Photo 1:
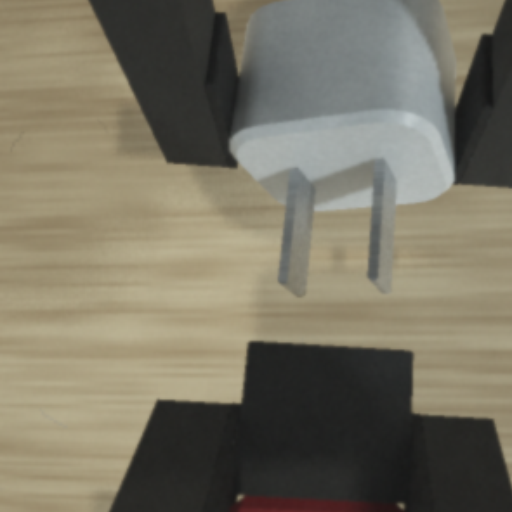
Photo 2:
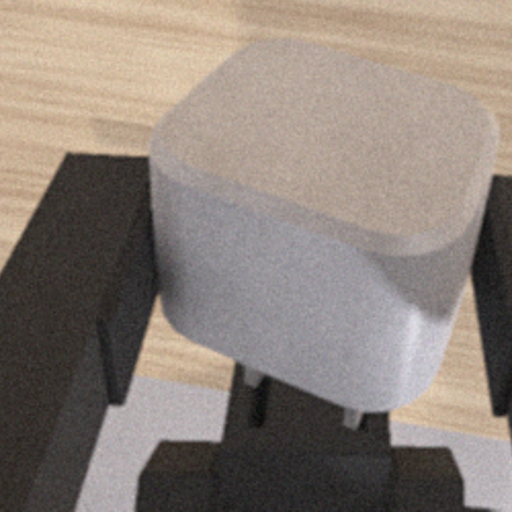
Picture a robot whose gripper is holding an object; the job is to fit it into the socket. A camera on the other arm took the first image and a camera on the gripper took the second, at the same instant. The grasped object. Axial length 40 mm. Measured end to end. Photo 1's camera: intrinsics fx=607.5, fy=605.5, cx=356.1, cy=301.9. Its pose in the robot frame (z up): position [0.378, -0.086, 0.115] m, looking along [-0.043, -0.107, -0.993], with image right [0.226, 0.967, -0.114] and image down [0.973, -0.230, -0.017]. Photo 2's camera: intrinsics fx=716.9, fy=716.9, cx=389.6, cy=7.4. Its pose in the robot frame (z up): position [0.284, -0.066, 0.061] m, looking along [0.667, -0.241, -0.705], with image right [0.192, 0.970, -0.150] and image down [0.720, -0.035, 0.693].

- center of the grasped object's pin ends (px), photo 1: (334, 289)
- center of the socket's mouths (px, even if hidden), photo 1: (330, 355)
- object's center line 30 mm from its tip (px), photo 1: (349, 100)
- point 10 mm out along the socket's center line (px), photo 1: (335, 286)
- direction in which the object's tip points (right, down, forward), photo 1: [-0.07, 0.95, -0.29]
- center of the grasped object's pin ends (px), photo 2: (310, 384)
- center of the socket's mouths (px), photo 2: (309, 401)
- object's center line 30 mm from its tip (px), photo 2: (326, 199)
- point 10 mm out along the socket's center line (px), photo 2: (312, 352)
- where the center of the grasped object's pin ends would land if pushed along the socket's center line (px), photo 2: (307, 425)
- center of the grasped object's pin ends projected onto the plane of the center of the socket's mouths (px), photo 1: (330, 350)
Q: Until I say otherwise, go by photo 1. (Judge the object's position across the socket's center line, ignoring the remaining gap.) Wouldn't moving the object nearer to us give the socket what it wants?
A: No
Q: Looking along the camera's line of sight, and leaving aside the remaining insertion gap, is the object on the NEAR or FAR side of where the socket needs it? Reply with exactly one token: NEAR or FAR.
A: NEAR
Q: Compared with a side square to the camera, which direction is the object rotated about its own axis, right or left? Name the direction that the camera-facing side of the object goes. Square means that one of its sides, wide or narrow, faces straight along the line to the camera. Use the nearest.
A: left
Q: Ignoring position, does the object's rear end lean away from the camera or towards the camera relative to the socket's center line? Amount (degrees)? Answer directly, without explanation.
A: 0°
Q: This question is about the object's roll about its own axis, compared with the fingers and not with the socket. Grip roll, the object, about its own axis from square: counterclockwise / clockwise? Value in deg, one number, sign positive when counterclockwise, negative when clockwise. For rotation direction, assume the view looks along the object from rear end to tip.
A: -21
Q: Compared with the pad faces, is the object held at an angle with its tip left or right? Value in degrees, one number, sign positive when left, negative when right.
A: 1
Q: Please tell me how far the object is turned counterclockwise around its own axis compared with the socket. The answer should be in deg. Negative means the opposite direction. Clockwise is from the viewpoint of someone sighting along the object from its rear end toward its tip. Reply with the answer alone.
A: -21
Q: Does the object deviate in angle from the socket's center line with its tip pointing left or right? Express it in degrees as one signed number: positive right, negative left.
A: -1
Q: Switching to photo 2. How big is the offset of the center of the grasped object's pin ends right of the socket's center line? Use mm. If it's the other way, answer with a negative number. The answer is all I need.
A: 0
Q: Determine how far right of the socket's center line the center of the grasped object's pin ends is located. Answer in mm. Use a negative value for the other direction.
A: 0
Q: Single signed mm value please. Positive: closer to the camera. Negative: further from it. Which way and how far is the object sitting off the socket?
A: 3
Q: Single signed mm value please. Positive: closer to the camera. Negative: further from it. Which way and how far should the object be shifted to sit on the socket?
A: -3
